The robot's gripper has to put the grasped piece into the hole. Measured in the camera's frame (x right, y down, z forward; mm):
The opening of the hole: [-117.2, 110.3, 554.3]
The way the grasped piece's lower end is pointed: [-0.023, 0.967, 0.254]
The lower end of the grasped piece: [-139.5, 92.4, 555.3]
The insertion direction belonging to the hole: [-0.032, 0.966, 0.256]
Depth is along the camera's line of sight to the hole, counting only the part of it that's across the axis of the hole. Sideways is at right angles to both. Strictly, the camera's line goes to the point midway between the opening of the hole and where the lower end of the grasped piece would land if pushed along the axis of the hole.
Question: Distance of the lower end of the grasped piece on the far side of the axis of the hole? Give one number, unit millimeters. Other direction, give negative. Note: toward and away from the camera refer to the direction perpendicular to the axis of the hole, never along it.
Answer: 10.7
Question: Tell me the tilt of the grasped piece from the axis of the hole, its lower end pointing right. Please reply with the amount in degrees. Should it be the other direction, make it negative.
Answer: 0
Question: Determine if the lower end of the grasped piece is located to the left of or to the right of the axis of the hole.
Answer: Left
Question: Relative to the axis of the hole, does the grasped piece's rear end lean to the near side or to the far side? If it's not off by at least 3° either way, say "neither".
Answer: neither
